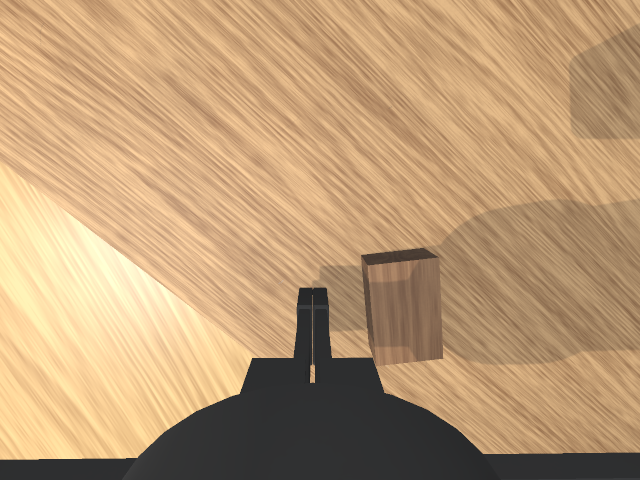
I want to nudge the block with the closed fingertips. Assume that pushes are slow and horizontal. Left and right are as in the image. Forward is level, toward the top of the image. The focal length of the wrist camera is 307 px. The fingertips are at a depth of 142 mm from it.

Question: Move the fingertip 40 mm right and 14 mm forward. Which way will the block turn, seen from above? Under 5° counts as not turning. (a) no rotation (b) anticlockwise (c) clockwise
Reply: c

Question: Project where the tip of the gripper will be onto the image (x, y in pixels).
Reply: (399, 285)

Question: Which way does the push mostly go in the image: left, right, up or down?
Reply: right

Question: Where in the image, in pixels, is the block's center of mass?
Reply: (400, 305)

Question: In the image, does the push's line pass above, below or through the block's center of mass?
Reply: Above it

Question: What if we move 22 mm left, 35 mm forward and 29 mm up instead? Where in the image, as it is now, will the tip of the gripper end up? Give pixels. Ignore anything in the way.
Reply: (247, 255)

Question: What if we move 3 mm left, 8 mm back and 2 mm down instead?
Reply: (306, 327)

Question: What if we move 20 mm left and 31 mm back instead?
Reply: (270, 374)
